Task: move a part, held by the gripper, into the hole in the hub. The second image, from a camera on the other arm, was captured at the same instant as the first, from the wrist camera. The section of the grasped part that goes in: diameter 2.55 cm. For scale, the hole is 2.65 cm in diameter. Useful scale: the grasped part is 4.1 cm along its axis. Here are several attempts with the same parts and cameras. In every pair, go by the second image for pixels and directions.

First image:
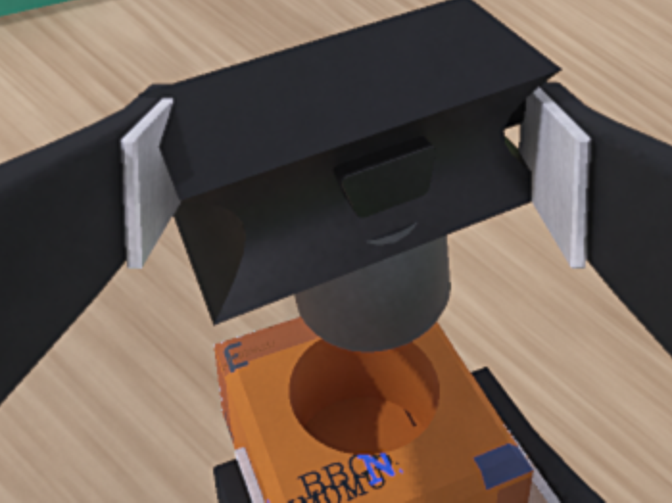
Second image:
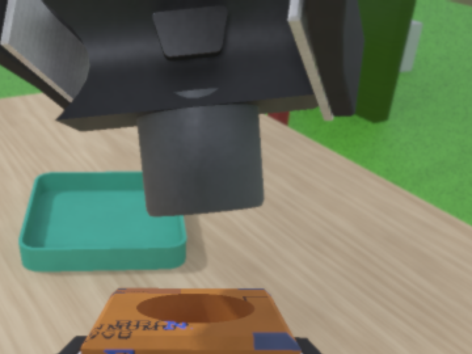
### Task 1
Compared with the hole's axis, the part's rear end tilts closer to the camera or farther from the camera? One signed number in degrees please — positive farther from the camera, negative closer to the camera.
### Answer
3

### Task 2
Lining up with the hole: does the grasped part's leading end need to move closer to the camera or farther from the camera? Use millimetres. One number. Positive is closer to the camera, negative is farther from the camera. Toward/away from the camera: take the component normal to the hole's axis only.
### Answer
0.8

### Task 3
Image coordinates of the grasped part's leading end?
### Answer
[205, 210]

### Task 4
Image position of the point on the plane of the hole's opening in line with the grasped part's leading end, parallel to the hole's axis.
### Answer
[204, 306]

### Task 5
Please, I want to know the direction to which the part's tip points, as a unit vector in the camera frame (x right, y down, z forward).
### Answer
[0.09, 0.97, 0.22]

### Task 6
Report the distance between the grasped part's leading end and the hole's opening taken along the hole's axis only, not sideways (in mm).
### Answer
21.3 mm

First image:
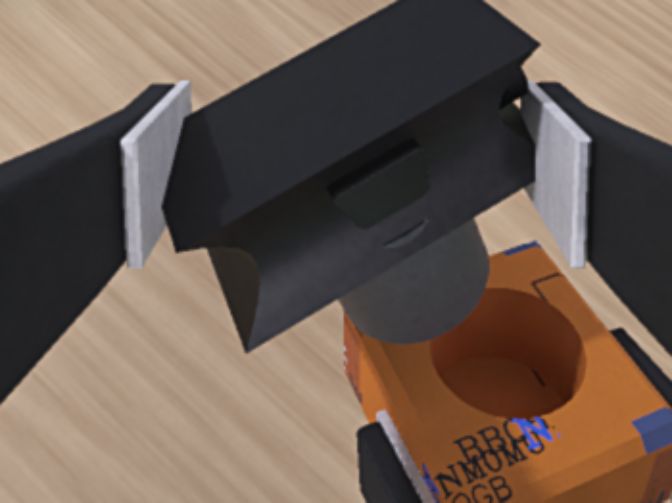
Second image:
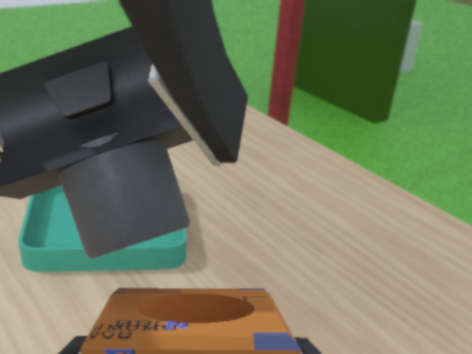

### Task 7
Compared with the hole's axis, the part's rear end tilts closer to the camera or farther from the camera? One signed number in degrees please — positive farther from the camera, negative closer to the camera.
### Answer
8

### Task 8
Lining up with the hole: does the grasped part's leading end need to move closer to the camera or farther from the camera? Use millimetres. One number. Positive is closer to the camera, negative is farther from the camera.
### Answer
9.9

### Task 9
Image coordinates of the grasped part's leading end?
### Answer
[139, 242]

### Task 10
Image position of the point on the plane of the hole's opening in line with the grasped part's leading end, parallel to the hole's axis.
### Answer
[140, 296]

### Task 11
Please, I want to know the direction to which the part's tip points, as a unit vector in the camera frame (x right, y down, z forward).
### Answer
[0.31, 0.94, 0.13]

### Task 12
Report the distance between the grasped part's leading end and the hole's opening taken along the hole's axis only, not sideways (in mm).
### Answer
13.0 mm
